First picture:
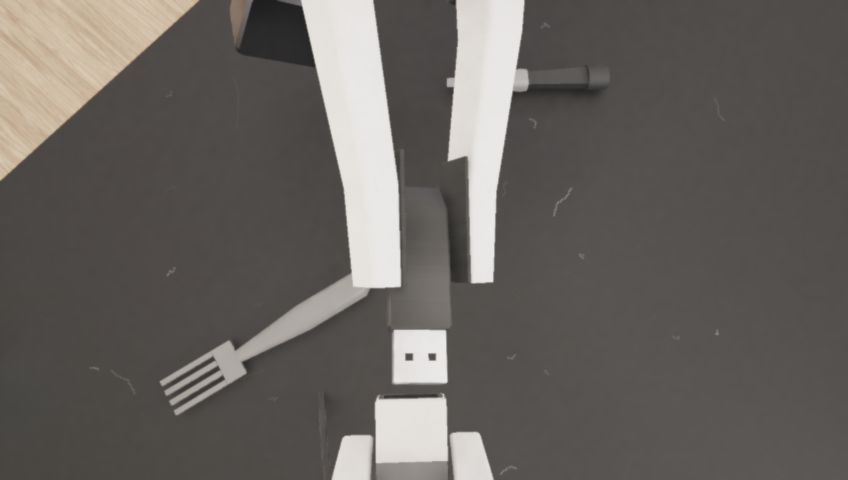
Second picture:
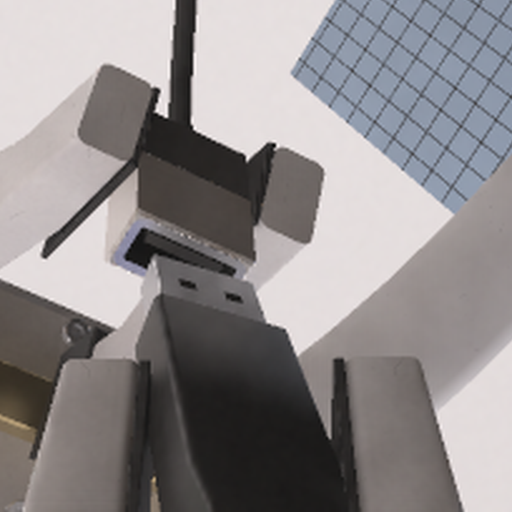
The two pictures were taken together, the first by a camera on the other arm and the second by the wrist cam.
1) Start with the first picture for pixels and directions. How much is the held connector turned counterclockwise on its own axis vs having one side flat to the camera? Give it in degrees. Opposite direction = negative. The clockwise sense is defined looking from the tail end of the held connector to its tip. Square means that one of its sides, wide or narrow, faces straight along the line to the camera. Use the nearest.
9
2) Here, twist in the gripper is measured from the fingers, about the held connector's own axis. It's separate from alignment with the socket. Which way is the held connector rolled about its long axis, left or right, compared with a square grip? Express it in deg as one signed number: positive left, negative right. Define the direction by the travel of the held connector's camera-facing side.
21
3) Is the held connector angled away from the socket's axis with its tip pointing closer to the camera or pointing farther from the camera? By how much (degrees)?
12° closer
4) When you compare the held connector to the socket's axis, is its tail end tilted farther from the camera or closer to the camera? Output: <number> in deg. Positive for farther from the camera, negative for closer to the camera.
12
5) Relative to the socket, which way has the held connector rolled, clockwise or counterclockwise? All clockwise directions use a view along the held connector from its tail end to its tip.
counterclockwise
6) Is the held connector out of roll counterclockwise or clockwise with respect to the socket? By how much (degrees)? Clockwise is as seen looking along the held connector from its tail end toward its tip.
8° counterclockwise
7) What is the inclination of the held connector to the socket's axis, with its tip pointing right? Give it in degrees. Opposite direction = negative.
0
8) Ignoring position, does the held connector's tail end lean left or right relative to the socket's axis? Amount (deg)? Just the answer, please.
0°
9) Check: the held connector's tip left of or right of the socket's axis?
right
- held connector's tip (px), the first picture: [419, 383]
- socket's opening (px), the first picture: [410, 396]
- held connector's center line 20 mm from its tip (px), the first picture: [418, 297]
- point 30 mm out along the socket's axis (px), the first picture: [408, 263]
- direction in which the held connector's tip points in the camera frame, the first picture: [0.02, 0.95, -0.33]
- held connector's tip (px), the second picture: [196, 286]
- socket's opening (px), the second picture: [180, 263]
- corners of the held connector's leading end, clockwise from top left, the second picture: [153, 253], [253, 282], [239, 318], [139, 289]
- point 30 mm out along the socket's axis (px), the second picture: [182, 459]
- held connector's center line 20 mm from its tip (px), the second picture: [222, 379]
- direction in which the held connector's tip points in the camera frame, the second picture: [-0.16, -0.18, 0.97]
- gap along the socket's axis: 2.8 mm
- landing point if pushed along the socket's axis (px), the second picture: [196, 271]
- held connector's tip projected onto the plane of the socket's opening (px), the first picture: [420, 396]
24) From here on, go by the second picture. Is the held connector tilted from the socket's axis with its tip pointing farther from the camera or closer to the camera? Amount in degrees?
10° farther
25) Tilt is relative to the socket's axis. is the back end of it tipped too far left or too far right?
right
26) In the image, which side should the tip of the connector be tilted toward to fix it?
Right
